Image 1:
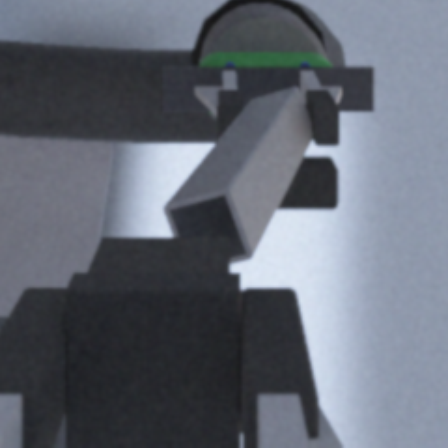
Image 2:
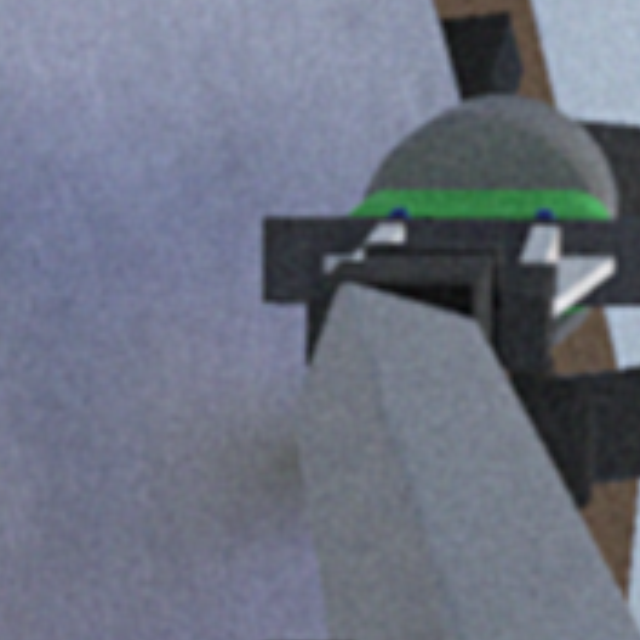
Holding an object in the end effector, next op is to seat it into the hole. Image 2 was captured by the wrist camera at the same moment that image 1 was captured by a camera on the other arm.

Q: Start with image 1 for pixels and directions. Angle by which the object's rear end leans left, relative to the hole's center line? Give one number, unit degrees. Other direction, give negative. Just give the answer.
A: -14.5
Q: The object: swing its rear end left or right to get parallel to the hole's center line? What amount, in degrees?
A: left, 14.5°
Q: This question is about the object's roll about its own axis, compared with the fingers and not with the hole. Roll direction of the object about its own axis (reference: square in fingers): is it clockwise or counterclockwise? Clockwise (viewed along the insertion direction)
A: clockwise
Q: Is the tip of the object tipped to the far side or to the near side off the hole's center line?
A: far side
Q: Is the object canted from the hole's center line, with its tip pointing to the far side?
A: yes
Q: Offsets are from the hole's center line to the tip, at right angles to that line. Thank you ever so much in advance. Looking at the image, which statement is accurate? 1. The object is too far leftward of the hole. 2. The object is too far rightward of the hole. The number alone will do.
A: 2
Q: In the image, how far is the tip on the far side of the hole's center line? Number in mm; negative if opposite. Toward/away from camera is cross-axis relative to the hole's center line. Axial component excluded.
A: 10.8
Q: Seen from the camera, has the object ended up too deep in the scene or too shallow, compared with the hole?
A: Too deep
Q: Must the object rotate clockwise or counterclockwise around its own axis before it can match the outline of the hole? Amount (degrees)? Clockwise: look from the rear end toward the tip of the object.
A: counterclockwise, 19.9°
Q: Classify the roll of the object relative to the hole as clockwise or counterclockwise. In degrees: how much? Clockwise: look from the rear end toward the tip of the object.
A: clockwise, 19.9°
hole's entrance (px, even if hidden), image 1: [166, 300]
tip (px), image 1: [207, 231]
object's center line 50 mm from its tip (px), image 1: [251, 165]
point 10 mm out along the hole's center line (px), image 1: [169, 278]
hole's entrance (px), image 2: [414, 342]
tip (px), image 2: [386, 371]
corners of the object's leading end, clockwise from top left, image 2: [341, 280], [481, 322], [430, 460], [289, 422]
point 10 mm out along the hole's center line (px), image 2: [406, 354]
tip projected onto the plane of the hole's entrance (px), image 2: [450, 276]
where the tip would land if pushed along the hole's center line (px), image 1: [200, 363]
